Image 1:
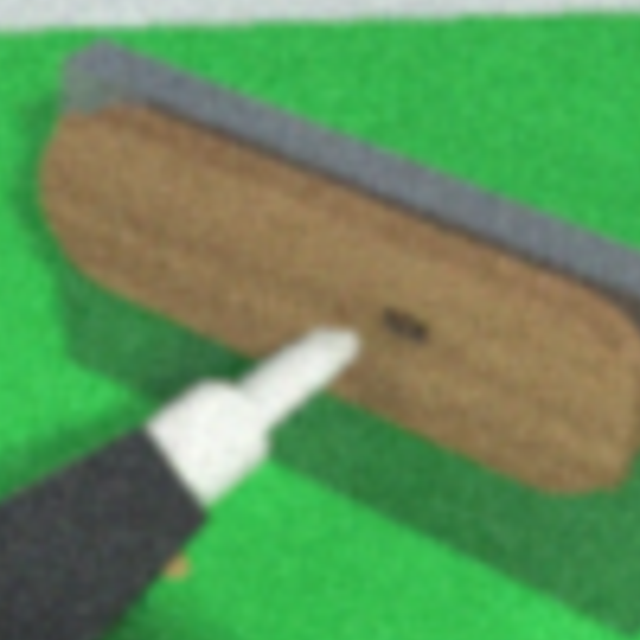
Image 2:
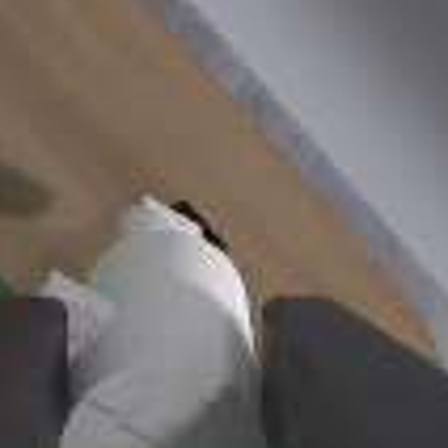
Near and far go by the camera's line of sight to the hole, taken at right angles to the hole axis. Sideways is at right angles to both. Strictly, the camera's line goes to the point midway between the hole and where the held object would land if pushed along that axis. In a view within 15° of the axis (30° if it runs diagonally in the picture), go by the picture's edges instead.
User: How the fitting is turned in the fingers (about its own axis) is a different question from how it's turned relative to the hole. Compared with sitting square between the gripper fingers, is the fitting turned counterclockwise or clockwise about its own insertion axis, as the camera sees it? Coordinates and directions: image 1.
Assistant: Clockwise
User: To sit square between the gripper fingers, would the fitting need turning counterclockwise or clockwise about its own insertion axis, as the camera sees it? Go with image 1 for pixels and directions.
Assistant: Counterclockwise
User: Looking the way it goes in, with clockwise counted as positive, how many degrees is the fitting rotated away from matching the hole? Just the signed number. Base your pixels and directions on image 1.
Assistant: -18.7
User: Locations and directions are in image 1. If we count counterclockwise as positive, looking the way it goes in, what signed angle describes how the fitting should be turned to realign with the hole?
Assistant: -18.7°
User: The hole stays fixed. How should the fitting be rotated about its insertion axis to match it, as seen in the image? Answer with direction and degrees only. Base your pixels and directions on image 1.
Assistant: clockwise 18.7 degrees
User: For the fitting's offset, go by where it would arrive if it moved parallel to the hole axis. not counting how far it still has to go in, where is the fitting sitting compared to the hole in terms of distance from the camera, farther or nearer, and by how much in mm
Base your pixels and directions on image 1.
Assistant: farther, 2 mm
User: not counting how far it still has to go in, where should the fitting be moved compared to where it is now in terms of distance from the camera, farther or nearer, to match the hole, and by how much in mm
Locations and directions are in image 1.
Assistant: nearer, 2 mm
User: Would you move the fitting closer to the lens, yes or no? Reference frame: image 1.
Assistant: Yes
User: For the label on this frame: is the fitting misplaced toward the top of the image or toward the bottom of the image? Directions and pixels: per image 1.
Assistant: Top
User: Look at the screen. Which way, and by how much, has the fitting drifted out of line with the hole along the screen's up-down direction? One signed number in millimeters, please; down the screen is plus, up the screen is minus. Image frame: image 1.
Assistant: -4 mm
